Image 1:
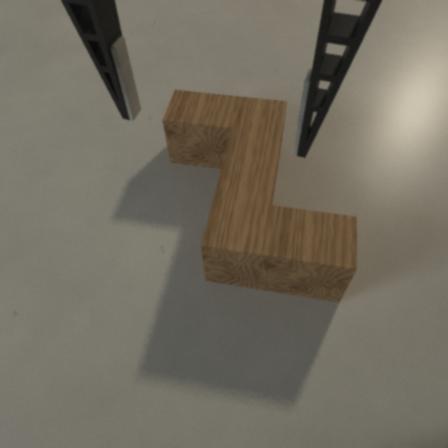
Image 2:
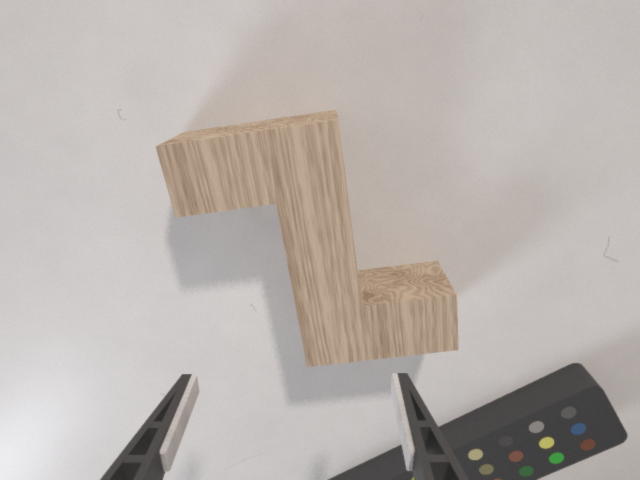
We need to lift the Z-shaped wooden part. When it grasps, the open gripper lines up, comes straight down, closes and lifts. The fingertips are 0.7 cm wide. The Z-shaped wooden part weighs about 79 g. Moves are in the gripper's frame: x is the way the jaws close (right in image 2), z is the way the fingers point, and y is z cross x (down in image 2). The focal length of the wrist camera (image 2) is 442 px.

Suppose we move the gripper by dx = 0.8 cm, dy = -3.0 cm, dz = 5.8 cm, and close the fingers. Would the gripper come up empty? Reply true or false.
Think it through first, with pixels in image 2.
Open fingertips: (247, 225) and (394, 223)
Their height above the table: 1.1 cm
Way in: clear.
The fingers overlap it by 2.0 cm from their tips.
Width at the pads: 2.5 cm
Once gripped, the pads press on it about 5° from head-on.
Weight: about 79 g
Center of mass: (321, 241), 0.6 cm horizontally from the middle of where it's gripped
The pads can hold that.
Answer: false
